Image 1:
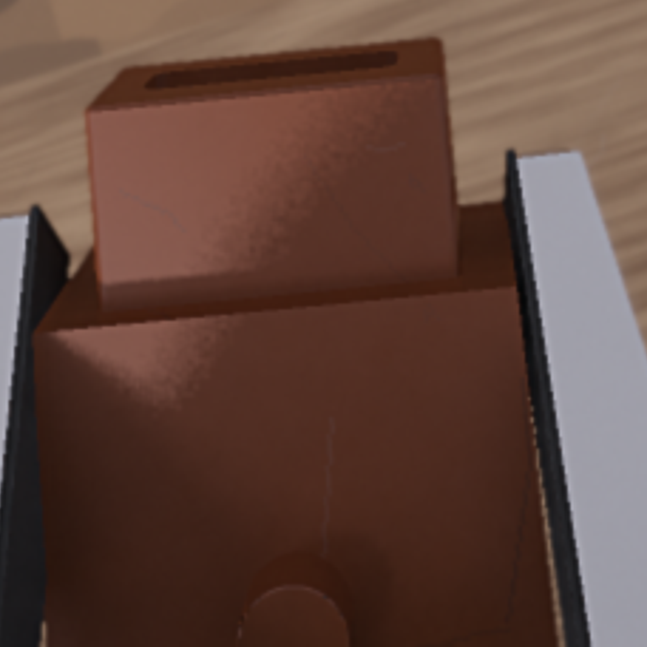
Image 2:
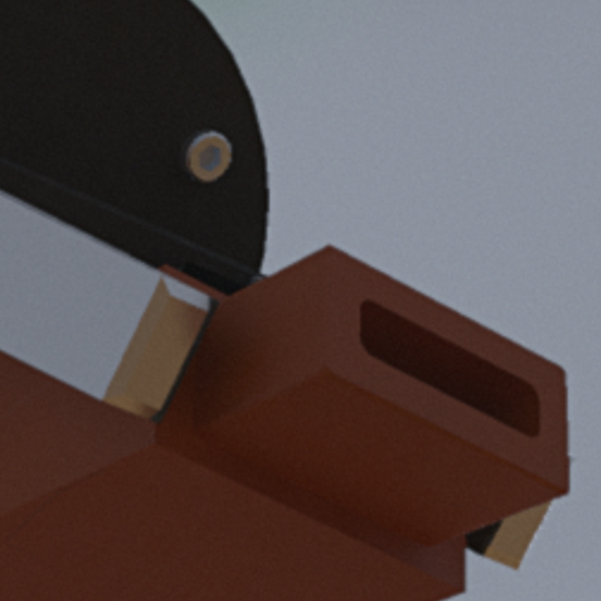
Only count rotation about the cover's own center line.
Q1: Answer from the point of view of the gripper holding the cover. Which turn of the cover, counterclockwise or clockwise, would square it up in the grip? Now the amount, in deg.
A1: Clockwise, 4°
